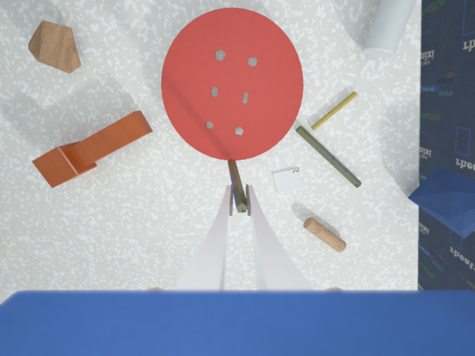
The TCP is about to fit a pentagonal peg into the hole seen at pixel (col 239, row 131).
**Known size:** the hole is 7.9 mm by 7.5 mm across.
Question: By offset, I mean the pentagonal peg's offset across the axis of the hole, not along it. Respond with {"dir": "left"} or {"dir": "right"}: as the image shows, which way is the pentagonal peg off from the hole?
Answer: {"dir": "left"}
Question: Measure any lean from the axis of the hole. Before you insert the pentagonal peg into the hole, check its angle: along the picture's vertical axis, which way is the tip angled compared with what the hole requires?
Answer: Up
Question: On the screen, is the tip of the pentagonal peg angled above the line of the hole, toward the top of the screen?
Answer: Yes
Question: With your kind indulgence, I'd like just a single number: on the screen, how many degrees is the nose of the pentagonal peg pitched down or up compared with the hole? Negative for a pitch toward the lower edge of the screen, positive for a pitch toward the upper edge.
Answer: +4°
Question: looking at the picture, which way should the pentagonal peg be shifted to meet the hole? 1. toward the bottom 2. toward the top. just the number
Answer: 2
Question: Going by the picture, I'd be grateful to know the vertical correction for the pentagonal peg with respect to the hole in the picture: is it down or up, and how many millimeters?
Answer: Up, 26.4 mm
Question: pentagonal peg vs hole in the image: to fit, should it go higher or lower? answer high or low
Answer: high
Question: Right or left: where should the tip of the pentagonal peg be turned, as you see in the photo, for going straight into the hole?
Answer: right
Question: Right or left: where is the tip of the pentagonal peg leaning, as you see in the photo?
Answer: left
